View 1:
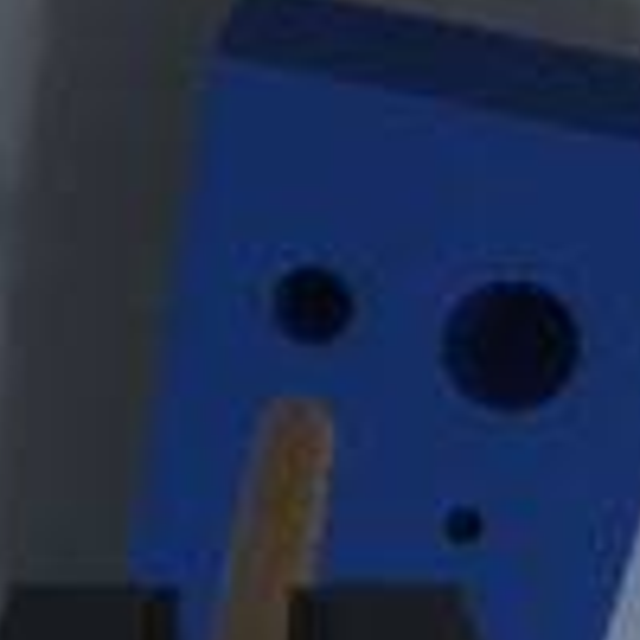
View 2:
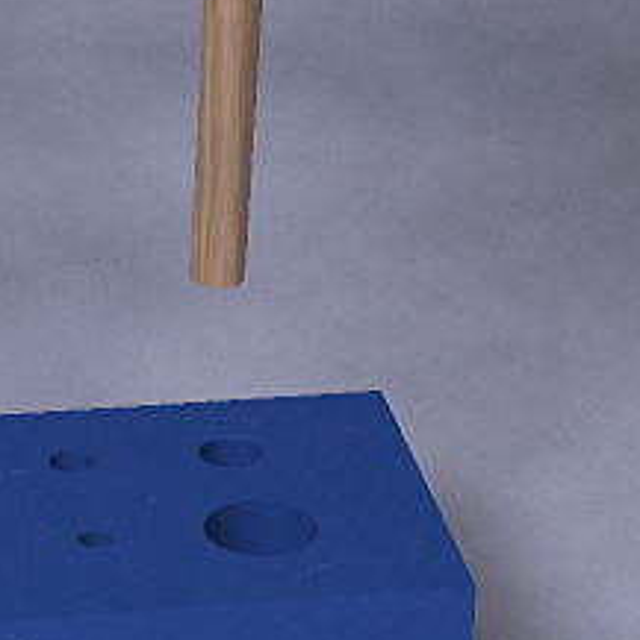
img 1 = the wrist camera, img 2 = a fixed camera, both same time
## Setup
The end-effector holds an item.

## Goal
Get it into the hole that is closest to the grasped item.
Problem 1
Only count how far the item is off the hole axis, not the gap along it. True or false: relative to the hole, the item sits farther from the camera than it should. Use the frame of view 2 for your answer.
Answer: False
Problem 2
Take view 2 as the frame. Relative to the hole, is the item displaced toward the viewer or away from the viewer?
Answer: Toward the viewer
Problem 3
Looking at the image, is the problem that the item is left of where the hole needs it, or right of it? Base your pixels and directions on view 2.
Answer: It's left of it.
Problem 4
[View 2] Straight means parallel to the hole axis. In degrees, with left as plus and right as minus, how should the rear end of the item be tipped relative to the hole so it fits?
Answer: +2°
